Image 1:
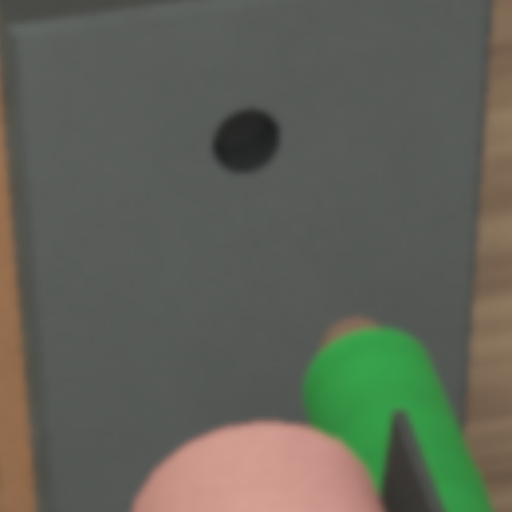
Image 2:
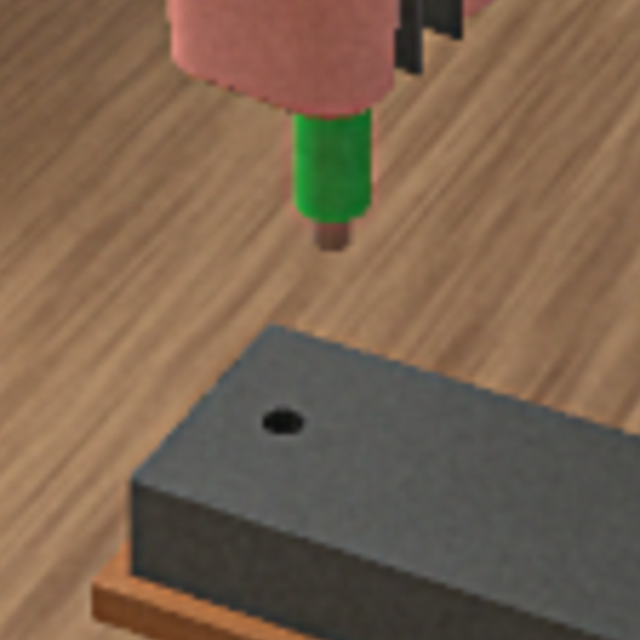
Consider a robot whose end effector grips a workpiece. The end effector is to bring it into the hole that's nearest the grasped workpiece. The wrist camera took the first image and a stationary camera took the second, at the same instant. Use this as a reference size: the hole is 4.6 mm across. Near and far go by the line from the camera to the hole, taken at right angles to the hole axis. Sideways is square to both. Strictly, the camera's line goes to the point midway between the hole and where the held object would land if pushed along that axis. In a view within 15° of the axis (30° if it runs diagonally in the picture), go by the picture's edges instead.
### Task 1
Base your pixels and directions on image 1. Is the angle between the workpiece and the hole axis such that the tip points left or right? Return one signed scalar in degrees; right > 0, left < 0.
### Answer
2

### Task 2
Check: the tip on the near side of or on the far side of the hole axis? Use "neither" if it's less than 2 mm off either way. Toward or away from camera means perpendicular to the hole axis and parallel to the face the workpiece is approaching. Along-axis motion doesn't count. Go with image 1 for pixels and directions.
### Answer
Far side

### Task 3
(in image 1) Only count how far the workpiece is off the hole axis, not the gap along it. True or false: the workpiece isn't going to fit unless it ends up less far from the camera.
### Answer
True
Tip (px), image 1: [352, 345]
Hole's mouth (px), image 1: [246, 141]
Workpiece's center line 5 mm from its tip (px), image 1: [368, 387]
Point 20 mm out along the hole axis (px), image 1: [306, 277]
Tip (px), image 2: [332, 241]
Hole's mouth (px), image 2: [283, 422]
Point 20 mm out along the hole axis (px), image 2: [287, 262]
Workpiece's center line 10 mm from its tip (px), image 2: [333, 158]
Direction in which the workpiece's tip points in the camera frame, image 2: [0.01, 0.81, 0.59]
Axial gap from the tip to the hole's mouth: 22.4 mm
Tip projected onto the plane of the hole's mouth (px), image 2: [325, 420]
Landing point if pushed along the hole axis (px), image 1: [281, 188]

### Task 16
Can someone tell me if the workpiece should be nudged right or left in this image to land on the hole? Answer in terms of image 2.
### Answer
It should be nudged left.
